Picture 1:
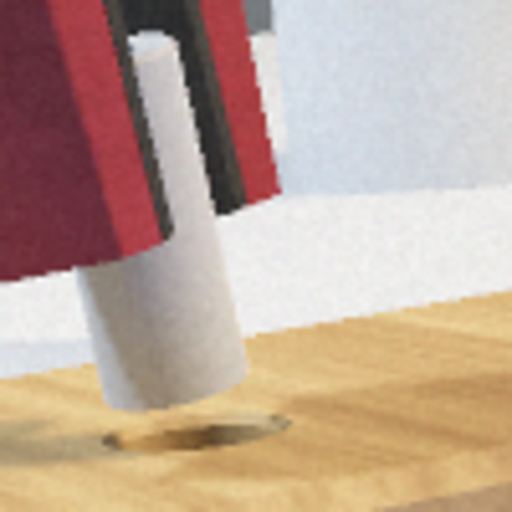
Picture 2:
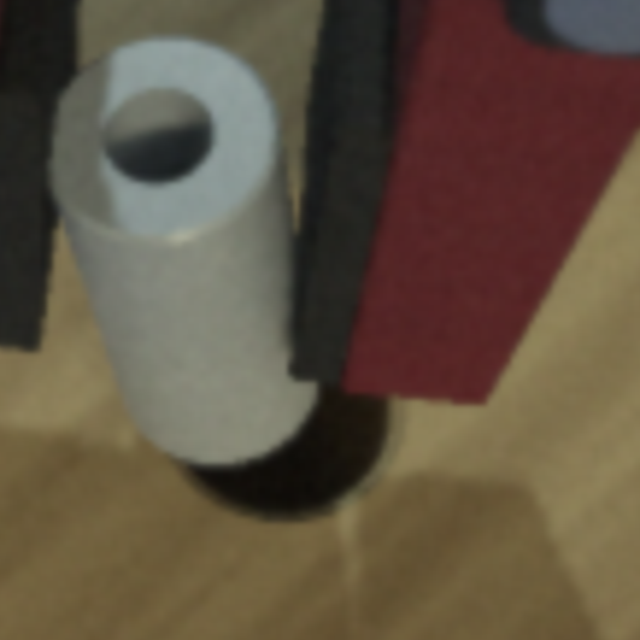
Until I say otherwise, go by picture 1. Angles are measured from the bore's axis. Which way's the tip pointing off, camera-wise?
Away from the camera.

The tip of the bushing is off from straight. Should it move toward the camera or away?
toward

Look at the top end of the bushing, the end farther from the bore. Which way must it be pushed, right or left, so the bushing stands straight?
Right

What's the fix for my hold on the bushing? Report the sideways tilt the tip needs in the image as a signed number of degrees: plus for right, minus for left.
-7°

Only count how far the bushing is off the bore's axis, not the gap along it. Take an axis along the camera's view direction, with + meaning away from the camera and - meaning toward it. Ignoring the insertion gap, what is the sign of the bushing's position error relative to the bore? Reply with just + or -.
-

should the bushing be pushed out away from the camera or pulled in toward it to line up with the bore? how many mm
pushed out away from the camera, 2.8 mm

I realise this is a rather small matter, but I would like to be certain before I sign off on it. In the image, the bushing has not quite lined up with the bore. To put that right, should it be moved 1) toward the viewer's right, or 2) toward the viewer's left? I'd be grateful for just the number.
1

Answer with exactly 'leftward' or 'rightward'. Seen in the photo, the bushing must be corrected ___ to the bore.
rightward

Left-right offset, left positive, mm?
0.9 mm
